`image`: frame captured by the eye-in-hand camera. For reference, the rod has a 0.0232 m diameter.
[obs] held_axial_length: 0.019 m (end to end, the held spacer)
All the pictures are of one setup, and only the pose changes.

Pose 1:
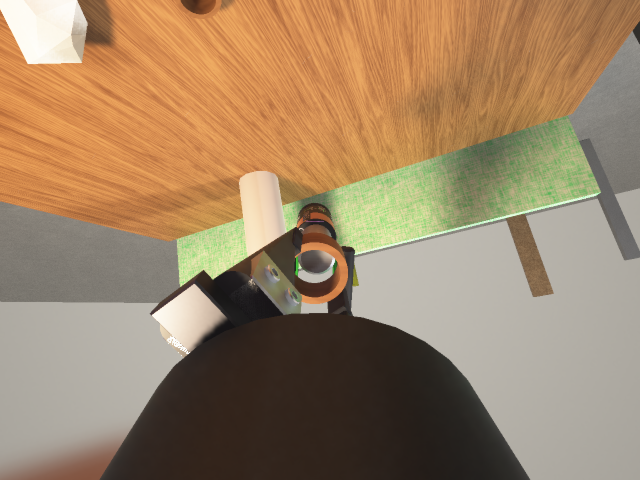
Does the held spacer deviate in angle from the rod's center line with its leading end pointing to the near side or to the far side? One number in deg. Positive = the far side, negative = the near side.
0
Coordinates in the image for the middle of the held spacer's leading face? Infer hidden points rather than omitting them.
(314, 261)
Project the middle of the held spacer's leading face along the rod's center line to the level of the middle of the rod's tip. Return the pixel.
(314, 259)

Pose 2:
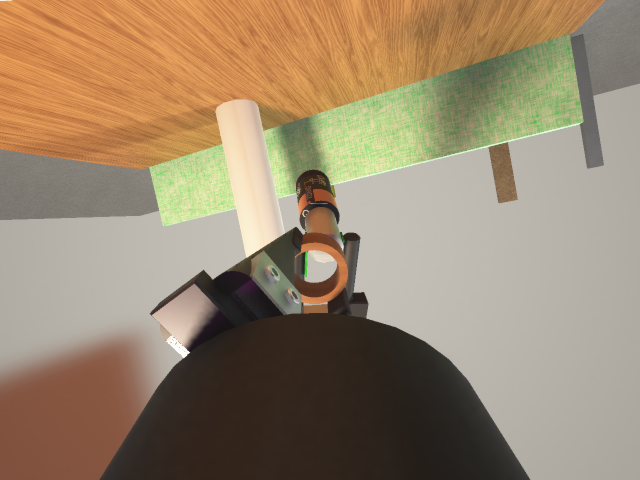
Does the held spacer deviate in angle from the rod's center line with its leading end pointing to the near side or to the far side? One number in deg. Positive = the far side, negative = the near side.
+17
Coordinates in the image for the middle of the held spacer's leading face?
(314, 261)
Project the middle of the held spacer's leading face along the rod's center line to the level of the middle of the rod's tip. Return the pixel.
(312, 245)

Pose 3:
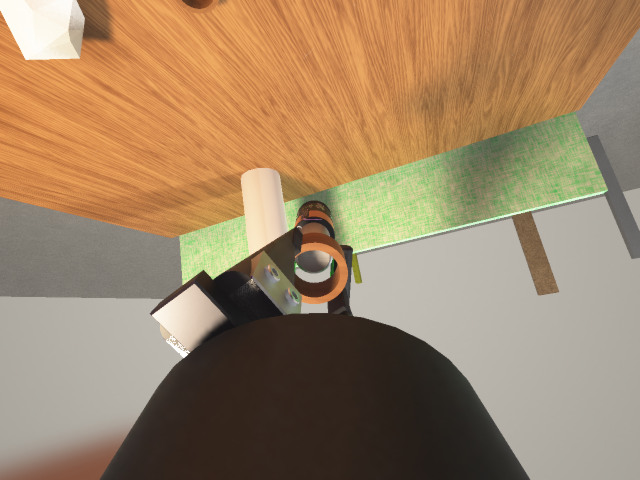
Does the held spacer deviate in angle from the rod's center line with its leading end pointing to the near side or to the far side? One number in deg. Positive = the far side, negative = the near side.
0
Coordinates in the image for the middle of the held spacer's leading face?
(314, 261)
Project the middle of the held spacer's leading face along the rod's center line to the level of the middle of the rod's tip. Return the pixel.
(314, 260)
